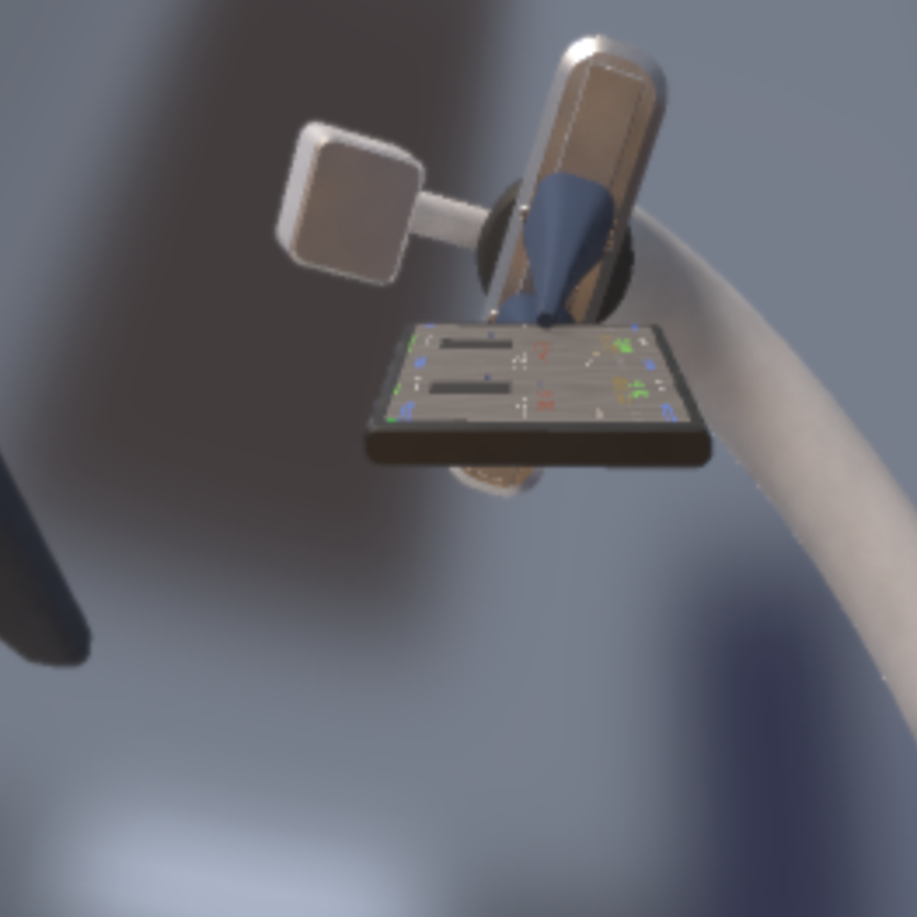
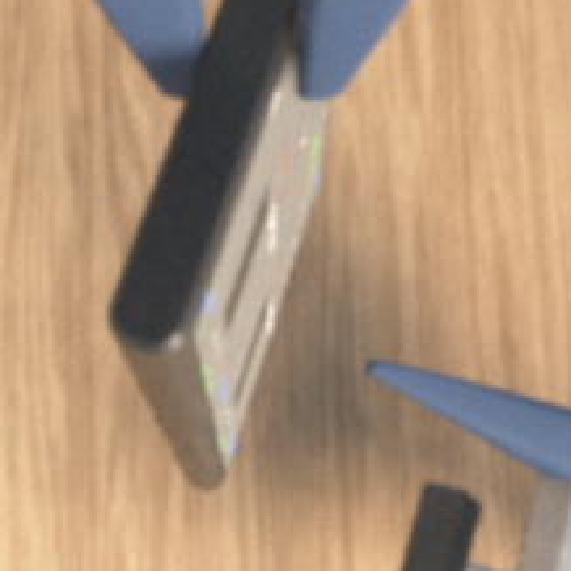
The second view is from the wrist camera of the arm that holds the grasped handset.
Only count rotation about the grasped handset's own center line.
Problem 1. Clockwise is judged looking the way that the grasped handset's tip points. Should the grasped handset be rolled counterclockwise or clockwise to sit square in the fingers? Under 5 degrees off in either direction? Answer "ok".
Counterclockwise
